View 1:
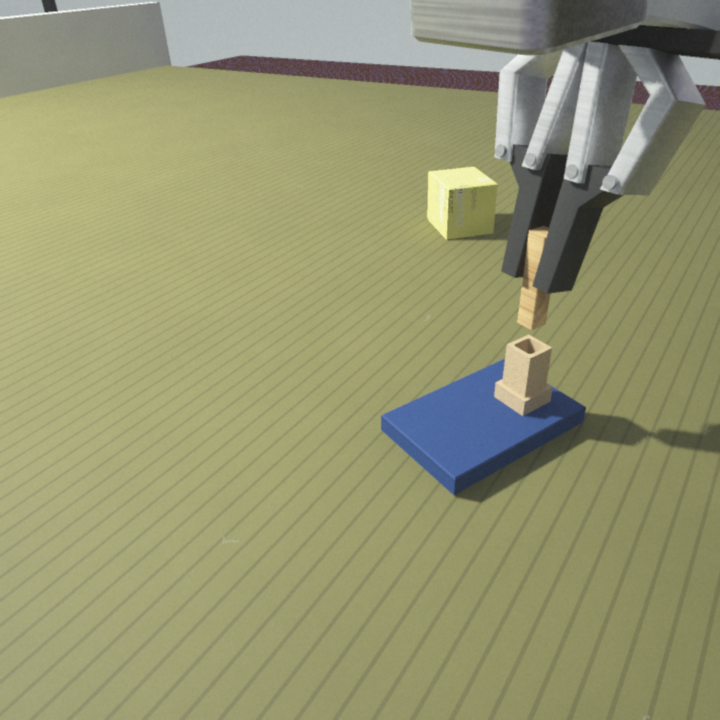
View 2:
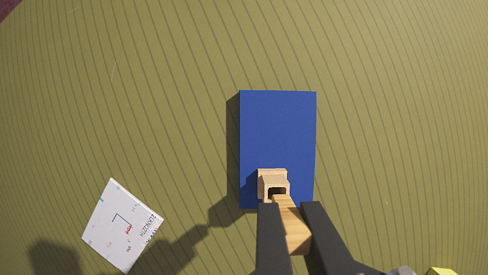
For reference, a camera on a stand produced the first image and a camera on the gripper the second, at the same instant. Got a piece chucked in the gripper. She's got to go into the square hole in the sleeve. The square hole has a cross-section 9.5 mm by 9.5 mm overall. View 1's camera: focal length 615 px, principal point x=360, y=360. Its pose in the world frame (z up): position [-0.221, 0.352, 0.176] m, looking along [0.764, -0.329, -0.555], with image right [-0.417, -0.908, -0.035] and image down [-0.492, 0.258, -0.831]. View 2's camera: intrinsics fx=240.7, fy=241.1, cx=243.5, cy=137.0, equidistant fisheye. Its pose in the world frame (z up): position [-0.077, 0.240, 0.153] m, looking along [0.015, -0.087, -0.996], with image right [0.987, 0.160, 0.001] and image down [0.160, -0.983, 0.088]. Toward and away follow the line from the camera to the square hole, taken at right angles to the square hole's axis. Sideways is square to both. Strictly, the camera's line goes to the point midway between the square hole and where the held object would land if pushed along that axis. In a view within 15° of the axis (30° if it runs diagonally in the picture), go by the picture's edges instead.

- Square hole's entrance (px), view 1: x=529, y=346
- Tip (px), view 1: x=531, y=323
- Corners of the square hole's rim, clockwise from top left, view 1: x=512, y=344, x=528, y=337, x=546, y=347, x=529, y=354
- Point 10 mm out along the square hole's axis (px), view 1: x=532, y=325
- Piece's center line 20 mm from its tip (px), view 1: x=537, y=278
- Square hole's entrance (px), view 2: x=276, y=196
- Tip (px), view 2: x=280, y=202
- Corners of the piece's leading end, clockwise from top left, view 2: x=271, y=194, x=289, y=194, x=288, y=210, x=271, y=211
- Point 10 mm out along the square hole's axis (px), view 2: x=279, y=202
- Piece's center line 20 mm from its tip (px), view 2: x=287, y=220
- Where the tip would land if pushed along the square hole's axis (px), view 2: x=277, y=195
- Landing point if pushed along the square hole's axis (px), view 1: x=528, y=346
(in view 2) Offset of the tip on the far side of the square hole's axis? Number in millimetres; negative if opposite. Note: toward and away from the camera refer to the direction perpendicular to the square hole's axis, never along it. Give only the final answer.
0
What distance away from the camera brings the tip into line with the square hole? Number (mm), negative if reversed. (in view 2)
0
